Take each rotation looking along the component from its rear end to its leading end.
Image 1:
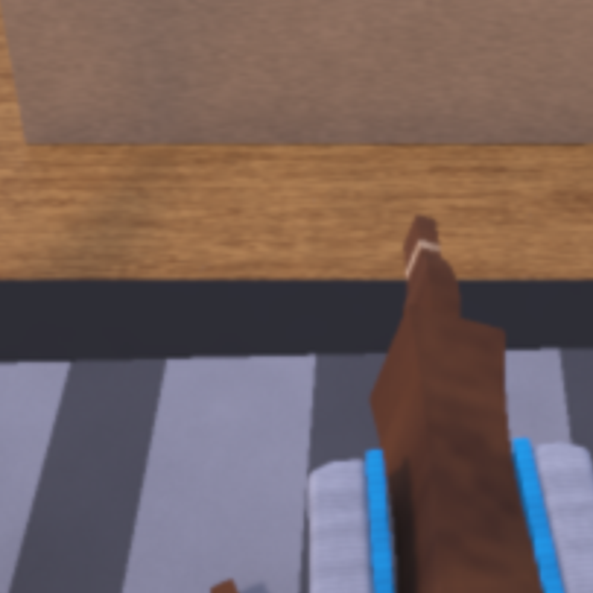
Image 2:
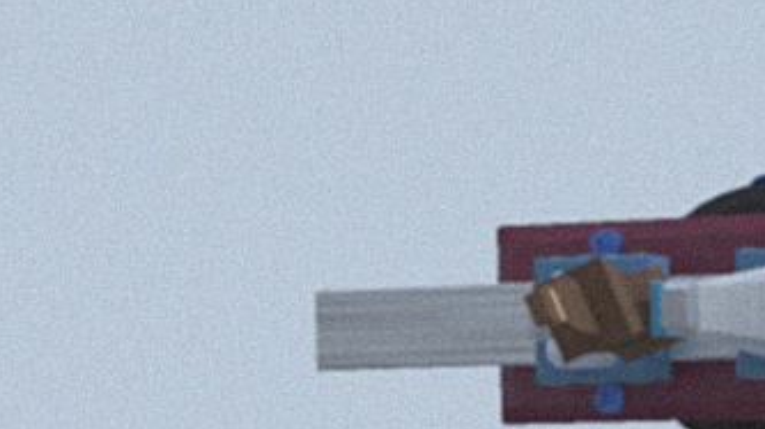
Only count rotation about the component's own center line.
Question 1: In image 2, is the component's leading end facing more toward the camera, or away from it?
Toward
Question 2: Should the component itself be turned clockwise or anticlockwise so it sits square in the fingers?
Anticlockwise
